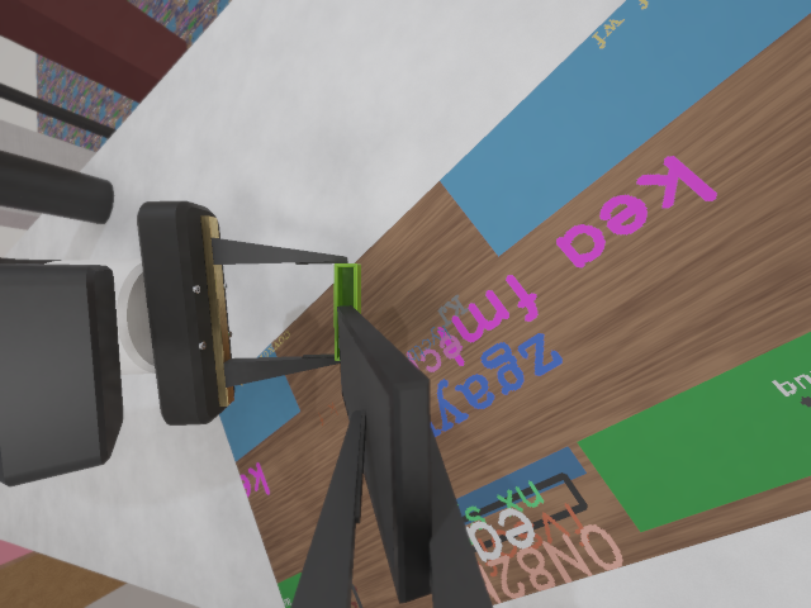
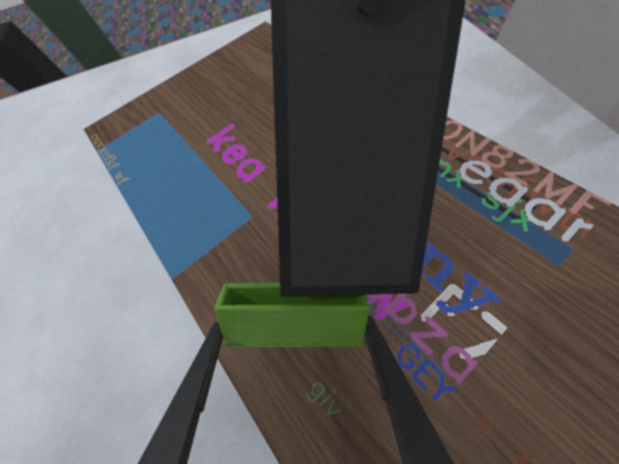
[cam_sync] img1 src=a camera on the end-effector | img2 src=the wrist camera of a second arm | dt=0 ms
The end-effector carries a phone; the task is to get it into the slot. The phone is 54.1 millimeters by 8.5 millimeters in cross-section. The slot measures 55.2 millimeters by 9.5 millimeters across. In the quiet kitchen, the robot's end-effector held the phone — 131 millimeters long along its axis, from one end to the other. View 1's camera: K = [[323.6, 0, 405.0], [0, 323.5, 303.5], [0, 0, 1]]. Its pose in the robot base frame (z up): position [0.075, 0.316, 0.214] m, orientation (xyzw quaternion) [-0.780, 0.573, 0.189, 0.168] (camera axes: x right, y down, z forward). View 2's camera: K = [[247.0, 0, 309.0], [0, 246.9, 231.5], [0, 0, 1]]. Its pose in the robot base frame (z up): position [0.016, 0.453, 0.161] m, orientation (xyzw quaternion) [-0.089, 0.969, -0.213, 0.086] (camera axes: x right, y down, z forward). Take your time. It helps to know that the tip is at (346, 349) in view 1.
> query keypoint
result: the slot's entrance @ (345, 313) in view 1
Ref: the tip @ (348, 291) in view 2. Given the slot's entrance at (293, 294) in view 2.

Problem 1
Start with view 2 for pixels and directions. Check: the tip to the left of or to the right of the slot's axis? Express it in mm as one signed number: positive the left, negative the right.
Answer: -22.0
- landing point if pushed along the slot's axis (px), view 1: (346, 349)
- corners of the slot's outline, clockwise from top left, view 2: (228, 286), (359, 285), (363, 303), (221, 303)

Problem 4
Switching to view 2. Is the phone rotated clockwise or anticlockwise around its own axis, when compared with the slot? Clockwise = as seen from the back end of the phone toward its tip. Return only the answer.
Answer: anticlockwise

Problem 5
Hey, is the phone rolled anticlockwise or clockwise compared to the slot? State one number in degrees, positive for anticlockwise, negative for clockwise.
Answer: +3
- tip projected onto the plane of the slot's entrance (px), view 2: (347, 293)
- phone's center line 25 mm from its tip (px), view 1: (351, 361)
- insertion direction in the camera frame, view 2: [-0.01, 0.85, 0.53]
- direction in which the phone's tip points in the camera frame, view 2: [-0.01, 0.95, 0.30]

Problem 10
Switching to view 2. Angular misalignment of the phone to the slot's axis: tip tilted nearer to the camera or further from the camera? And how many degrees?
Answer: 14° nearer

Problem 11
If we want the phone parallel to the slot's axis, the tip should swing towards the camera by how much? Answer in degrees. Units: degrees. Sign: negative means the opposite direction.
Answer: -14
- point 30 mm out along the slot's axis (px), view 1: (337, 322)

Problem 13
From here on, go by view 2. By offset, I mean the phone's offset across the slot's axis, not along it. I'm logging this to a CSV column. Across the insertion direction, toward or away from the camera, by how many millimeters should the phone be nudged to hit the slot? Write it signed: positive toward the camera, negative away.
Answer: 2.3

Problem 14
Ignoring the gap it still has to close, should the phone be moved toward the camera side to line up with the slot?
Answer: Yes
